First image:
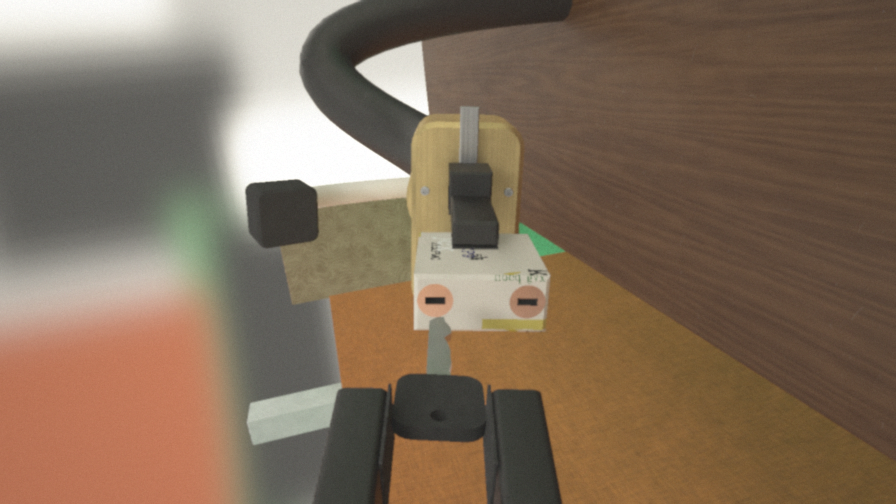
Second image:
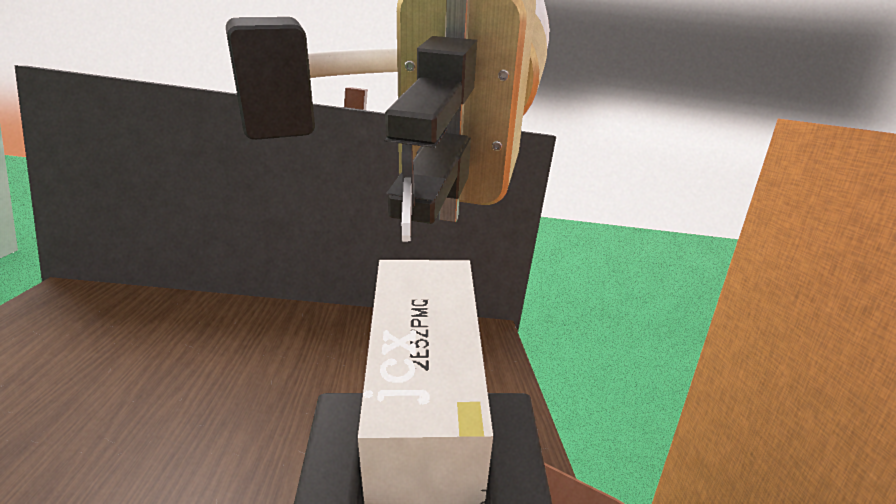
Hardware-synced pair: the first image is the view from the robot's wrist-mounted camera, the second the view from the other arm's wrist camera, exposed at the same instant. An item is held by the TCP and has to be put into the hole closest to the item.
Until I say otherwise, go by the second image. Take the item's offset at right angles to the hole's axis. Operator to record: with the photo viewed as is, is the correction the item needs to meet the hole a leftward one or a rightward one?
Rightward

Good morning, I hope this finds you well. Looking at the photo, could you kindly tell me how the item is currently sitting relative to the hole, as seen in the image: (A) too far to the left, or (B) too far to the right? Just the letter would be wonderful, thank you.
A

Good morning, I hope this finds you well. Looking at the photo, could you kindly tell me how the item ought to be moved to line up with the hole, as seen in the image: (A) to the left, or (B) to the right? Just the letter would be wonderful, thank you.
B

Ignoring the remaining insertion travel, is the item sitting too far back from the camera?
Yes.

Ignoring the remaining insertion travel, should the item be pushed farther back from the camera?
No.

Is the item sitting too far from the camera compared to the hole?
Yes
